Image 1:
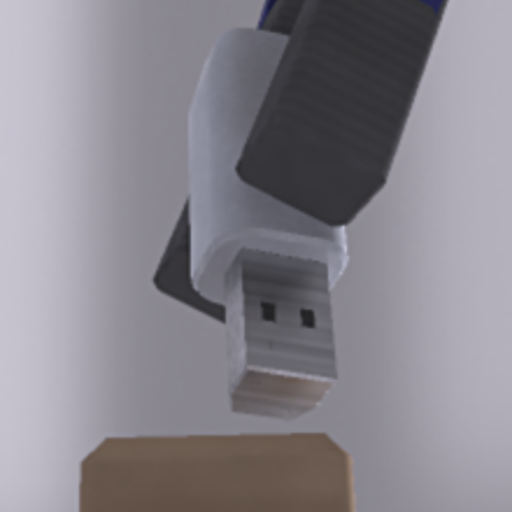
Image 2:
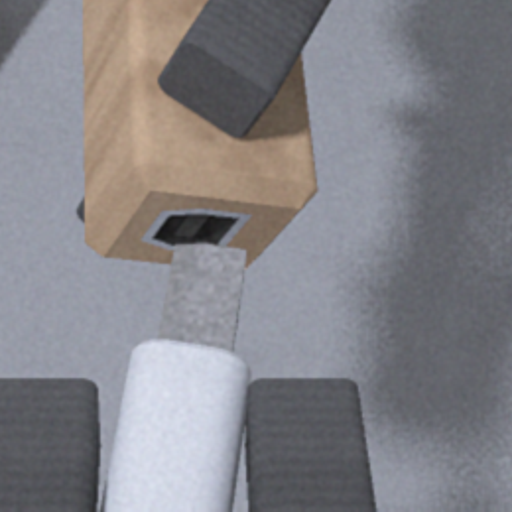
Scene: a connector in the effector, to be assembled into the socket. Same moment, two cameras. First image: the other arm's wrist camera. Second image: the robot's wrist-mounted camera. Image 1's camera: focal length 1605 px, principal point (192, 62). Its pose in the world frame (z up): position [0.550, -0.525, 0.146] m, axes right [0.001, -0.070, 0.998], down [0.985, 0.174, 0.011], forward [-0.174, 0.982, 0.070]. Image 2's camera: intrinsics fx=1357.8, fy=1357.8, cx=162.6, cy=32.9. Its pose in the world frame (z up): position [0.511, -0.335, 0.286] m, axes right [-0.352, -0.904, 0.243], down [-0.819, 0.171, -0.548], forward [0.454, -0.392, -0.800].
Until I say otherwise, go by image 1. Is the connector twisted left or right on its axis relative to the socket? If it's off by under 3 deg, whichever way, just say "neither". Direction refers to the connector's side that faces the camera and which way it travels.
right
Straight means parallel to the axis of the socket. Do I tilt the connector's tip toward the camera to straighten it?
No.
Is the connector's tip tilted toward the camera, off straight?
Yes.
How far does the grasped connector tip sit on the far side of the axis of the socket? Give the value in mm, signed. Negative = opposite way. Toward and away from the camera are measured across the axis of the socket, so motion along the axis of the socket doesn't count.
0.2
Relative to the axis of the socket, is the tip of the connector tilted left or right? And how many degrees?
0.6 deg right
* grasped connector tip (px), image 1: (276, 396)
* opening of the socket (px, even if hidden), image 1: (223, 467)
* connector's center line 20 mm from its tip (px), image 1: (265, 203)
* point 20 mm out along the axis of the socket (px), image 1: (217, 238)
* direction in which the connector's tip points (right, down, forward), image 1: [0.02, 0.75, -0.67]
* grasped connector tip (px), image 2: (210, 262)
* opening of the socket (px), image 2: (193, 230)
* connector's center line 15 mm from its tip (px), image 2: (186, 398)
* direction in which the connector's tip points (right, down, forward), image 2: [0.17, -0.78, 0.61]
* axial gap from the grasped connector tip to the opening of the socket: 5.8 mm
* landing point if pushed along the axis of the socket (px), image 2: (206, 211)
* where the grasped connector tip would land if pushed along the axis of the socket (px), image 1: (279, 466)
